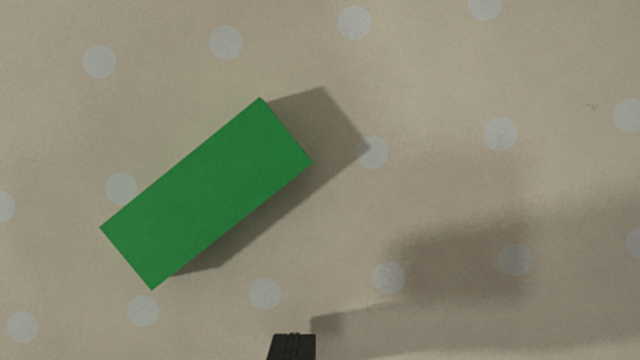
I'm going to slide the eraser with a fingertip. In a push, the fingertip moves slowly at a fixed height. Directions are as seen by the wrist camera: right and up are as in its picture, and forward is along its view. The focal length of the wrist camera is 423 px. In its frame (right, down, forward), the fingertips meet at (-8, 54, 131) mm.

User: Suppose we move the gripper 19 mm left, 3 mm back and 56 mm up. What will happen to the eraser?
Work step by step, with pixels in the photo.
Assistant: The push goes from (294, 355) to (232, 175).
In the photo, it goes mostly up.
The center of mass is at (210, 193).
The push's line passes right of the center of mass.
Pushing up, right of the center of mass, turns it counterclockwise.
Answer: It slides, and turns counterclockwise by about 35° (seen from above).
